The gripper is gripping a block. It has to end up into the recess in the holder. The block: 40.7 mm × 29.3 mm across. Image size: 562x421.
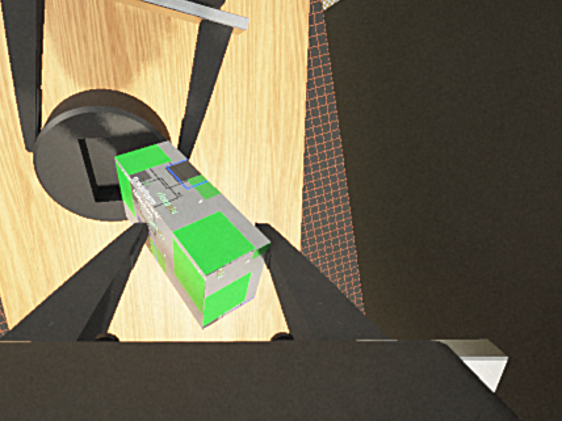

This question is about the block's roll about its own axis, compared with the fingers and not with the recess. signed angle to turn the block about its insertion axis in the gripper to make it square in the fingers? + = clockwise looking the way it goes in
-2°

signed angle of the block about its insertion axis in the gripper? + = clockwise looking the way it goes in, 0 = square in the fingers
+2°

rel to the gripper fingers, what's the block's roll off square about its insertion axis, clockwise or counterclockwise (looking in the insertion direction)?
clockwise

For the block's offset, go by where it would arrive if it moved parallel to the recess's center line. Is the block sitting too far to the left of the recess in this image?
No

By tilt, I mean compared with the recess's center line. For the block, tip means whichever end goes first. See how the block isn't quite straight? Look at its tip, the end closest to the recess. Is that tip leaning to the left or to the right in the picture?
Left
